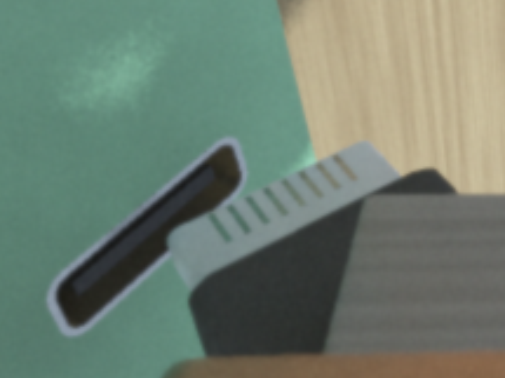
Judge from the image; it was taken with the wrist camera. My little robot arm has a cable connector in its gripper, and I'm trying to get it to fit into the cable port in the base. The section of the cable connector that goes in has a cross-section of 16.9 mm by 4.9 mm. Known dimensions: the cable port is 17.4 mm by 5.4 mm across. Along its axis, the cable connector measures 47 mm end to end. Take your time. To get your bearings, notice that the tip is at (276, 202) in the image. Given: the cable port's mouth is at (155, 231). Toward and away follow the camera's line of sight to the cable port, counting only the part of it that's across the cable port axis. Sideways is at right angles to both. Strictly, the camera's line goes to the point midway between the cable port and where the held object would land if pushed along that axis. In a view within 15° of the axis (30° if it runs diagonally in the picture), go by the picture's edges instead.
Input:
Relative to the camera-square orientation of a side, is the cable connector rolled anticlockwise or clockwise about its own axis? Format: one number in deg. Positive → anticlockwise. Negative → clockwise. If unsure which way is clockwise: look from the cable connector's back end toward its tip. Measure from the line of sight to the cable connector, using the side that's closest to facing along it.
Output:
-16.3
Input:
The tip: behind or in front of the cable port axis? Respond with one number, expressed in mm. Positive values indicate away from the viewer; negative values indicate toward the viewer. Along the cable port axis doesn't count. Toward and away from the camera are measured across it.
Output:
2.5
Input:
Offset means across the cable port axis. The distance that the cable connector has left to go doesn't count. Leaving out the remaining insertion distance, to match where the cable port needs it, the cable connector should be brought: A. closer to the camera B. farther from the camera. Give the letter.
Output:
A
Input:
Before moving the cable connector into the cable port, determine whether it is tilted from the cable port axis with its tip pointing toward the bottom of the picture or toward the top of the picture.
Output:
Up
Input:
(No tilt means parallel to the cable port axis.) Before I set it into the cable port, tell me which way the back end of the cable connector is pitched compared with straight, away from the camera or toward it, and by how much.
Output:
Toward the camera by 11.0°
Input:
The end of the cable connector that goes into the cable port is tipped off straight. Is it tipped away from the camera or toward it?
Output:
away
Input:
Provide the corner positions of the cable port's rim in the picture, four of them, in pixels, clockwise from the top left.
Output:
(49, 289), (230, 137), (244, 182), (72, 335)
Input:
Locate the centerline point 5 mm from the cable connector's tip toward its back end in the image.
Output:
(306, 240)
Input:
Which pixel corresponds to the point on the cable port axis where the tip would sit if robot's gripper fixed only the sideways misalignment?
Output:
(218, 263)
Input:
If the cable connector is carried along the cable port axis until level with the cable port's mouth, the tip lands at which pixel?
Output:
(214, 173)
